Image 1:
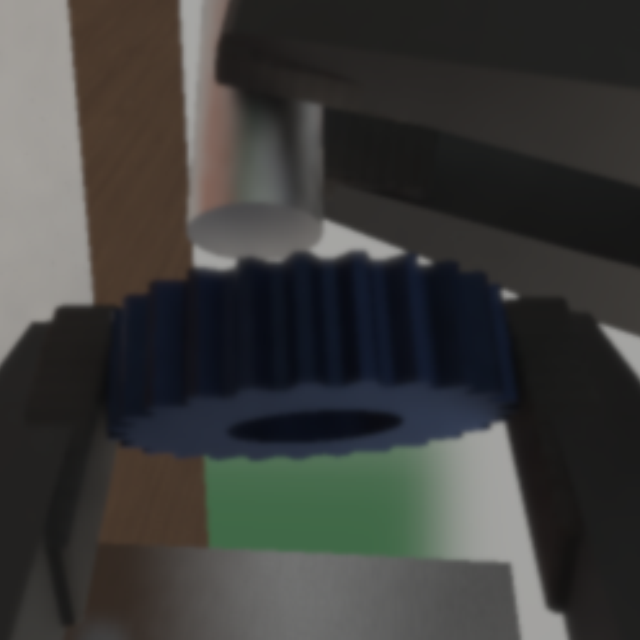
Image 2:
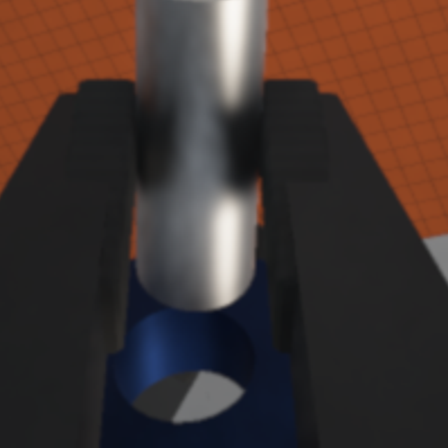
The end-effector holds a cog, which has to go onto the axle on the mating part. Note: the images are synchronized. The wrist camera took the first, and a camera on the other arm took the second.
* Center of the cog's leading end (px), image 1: (309, 315)
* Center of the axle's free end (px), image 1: (255, 233)
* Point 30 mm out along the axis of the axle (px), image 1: (247, 566)
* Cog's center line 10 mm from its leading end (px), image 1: (315, 425)
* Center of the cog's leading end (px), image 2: (184, 359)
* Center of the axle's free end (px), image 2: (195, 264)
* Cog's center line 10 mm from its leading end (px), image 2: (190, 427)
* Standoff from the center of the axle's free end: 8.8 mm
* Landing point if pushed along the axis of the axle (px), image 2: (185, 299)
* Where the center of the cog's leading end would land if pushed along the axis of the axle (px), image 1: (308, 230)

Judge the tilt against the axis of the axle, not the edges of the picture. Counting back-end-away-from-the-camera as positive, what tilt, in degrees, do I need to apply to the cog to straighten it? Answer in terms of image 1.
-5 degrees

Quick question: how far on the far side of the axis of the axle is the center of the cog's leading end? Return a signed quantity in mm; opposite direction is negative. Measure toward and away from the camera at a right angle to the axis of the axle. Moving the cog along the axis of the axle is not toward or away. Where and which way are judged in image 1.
-0.6

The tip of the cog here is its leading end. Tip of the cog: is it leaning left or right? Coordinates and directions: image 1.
Left.

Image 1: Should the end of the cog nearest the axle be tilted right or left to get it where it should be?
right

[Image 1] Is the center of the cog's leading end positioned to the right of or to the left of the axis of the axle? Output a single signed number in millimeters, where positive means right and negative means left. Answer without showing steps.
5.3
